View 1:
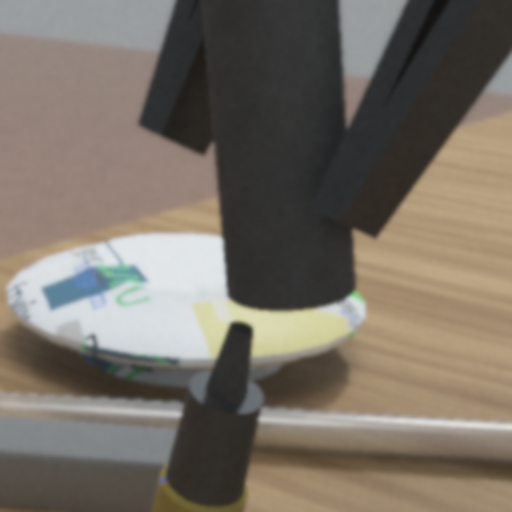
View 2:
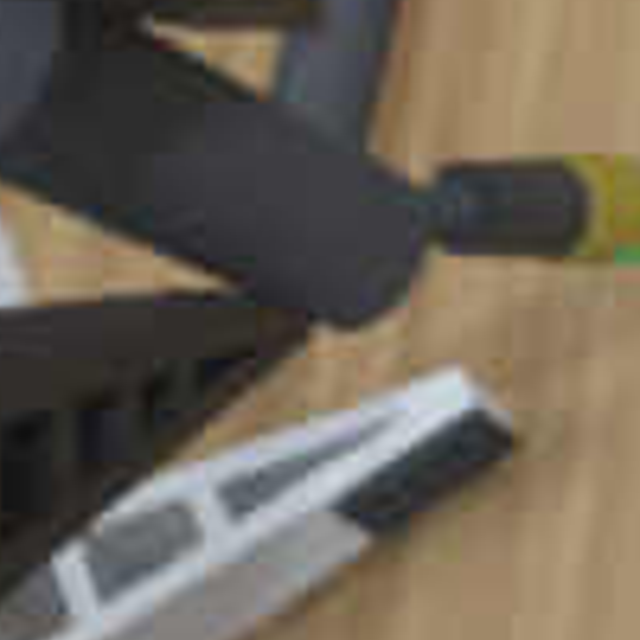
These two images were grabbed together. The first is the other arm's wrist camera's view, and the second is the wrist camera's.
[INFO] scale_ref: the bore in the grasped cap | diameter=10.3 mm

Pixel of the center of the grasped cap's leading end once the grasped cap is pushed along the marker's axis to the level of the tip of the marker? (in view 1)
[280, 334]

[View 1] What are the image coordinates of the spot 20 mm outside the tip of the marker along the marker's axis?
[283, 153]

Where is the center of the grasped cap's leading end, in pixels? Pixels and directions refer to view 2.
[364, 251]

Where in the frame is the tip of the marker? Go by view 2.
[390, 207]

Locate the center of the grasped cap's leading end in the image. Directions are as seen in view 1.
[290, 292]

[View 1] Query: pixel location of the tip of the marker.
[241, 327]

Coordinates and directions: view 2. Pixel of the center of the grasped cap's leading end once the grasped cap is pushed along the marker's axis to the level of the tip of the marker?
[411, 250]

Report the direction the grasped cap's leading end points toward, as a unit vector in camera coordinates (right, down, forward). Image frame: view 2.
[0.51, 0.36, 0.78]

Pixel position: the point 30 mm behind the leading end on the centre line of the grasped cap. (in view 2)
[55, 94]

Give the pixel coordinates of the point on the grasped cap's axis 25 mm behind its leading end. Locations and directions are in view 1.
[273, 46]

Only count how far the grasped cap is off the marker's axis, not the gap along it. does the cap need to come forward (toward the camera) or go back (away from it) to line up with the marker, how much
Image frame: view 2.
back, 2.2 mm

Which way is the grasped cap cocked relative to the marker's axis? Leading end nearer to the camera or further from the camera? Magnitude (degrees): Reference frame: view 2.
further, 1 degree

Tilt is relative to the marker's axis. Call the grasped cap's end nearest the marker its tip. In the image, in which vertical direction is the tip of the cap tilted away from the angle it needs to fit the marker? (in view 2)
Down

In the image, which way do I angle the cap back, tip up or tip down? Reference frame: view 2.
Tip up

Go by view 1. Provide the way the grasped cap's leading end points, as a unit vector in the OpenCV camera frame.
[0.12, 0.96, 0.23]

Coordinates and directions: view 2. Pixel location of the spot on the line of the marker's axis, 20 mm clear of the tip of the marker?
[190, 205]

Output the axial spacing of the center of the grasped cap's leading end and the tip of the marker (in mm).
5.1 mm
